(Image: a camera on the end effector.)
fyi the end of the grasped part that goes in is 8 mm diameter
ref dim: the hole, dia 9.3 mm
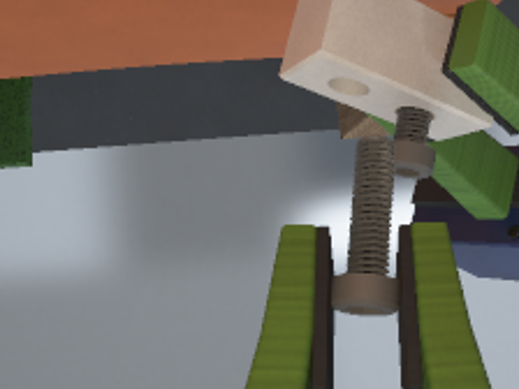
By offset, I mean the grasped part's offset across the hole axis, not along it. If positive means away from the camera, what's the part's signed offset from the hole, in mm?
-5.8 mm
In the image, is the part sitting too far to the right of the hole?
Yes
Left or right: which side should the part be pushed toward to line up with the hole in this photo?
left
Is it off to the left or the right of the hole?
right
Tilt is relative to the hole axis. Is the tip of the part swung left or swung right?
It's swung left.
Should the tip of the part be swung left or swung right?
It should be swung right.
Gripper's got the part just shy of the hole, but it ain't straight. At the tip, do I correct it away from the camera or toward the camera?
Toward
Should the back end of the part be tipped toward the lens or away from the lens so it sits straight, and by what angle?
Away from the lens, 10.5°
